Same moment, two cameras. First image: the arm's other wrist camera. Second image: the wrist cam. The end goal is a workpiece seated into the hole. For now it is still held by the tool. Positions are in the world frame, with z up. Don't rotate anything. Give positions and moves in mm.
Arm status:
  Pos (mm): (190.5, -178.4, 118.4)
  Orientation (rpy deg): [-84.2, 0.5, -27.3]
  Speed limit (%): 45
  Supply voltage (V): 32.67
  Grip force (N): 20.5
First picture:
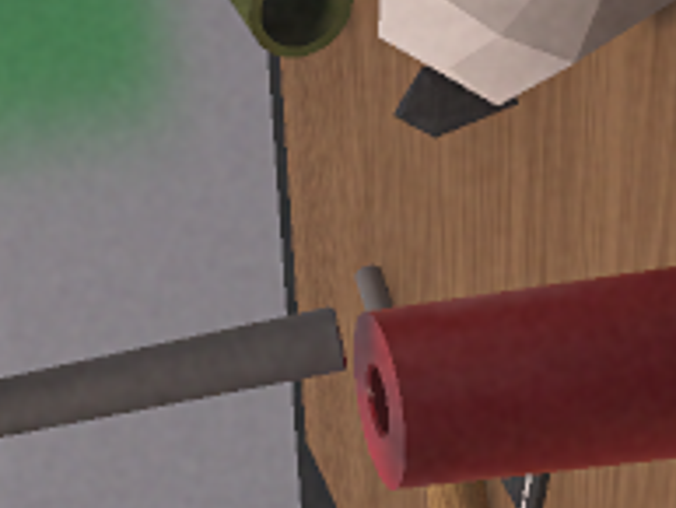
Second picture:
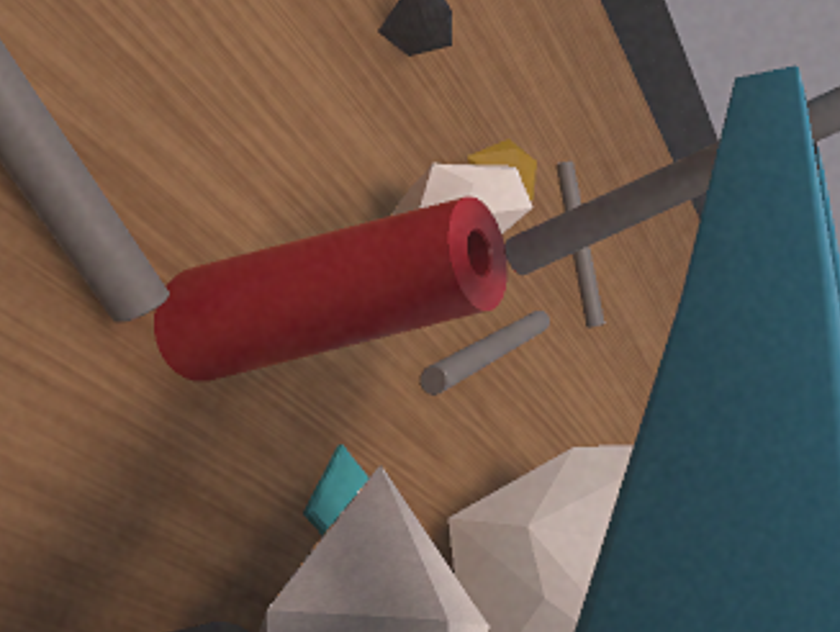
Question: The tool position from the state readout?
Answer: (190.5, -178.4, 118.4)
